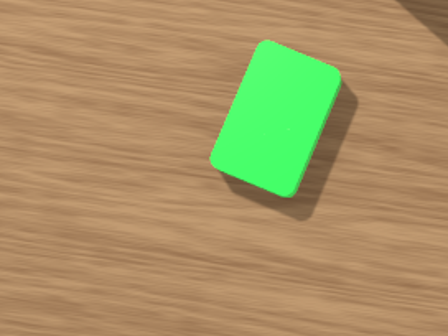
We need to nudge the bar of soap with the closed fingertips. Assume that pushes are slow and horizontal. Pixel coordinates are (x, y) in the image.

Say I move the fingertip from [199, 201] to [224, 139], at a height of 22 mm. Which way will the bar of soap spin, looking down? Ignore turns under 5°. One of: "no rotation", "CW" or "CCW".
CW
